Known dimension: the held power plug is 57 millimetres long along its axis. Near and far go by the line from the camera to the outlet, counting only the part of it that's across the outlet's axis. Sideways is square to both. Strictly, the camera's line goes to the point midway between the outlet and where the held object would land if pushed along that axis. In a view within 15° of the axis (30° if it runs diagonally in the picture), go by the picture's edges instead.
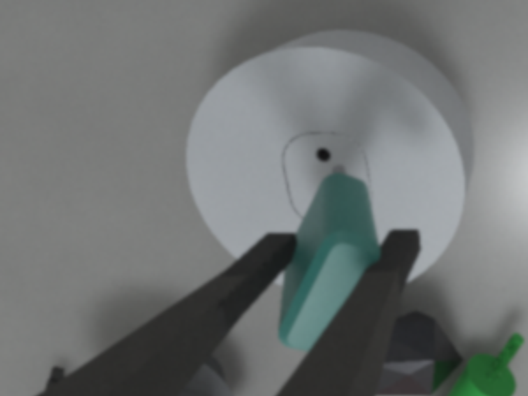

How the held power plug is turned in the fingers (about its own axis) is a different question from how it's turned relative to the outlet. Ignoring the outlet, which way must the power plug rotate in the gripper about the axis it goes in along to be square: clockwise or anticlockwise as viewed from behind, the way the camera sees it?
anticlockwise

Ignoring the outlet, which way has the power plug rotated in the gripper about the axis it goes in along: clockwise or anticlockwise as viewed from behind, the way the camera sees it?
clockwise

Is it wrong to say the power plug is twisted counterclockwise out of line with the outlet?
Yes

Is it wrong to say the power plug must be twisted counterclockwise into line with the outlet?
No

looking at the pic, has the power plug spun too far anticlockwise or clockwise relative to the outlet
clockwise

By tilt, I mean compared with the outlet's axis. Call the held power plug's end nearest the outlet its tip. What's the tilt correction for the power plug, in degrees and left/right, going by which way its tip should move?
15.2° right

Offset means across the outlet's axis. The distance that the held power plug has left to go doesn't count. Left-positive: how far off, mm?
-2.6 mm
